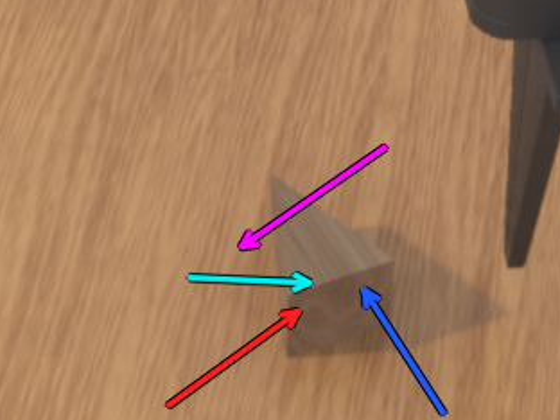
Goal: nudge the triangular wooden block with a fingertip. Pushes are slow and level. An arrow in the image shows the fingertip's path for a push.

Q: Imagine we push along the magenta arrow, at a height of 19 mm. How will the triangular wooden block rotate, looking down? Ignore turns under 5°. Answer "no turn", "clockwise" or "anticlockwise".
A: anticlockwise
